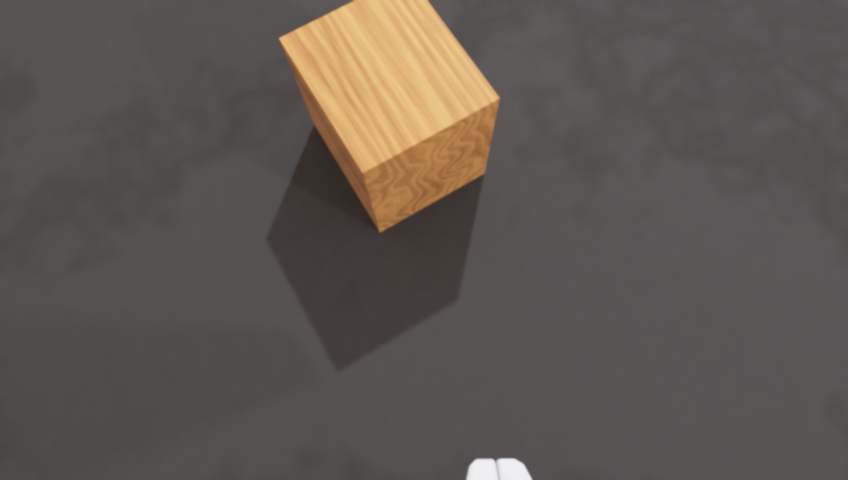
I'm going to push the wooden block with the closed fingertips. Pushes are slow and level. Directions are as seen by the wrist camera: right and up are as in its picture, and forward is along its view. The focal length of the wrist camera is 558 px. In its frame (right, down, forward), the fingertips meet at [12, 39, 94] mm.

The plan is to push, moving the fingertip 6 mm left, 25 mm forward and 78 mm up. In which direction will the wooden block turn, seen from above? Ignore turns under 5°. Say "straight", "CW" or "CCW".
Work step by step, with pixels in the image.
The push goes from [494, 474] to [453, 59].
In the image, it goes mostly up.
The center of mass is at [392, 113]. Projected to the push's height, it's at [388, 83].
The push's line passes right of the center of mass.
Pushing up, right of the center of mass, turns it counterclockwise.
Answer: CCW

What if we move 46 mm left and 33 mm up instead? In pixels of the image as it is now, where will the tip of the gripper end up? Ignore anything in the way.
[222, 277]

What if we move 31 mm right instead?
[681, 474]
